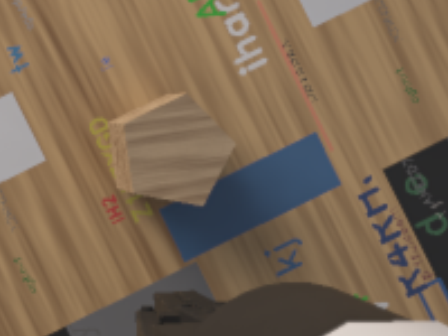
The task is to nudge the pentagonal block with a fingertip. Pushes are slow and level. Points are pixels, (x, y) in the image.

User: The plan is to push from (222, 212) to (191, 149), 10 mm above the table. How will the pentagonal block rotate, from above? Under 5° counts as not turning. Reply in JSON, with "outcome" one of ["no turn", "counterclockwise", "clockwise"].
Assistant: {"outcome": "counterclockwise"}
